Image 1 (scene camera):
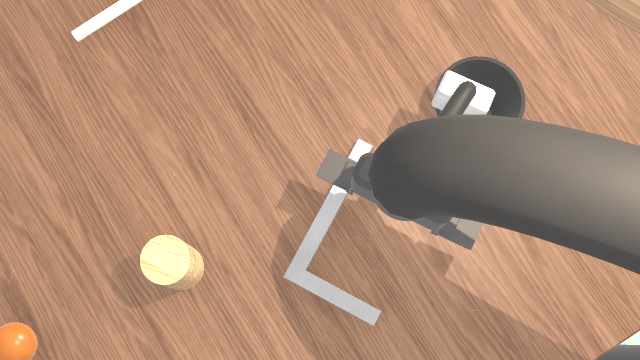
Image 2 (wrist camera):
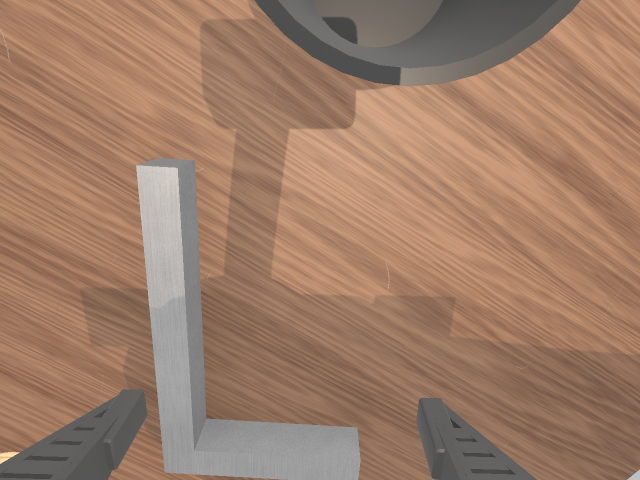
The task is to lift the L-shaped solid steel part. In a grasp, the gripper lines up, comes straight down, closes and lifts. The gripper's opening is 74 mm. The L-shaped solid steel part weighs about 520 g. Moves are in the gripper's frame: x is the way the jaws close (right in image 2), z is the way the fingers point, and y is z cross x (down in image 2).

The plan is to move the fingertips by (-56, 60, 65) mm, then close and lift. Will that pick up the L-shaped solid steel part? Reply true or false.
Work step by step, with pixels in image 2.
Open fingertips: (105, 402) and (258, 406)
Their height above the table: 10 mm
Way in: clear.
The fingers overlap it by 10 mm from their tips.
Width at the pads: 14 mm
Once gripped, the pads press on it head-on.
Weight: about 520 g
Center of mass: (216, 374), 25 mm horizontally from the middle of where it's gripped
The pads can hold that.
Answer: true

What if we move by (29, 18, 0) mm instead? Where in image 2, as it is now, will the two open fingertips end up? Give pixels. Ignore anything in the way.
(253, 454) and (510, 462)

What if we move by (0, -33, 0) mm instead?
(130, 293) and (431, 301)

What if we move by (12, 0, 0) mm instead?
(189, 403) and (460, 411)
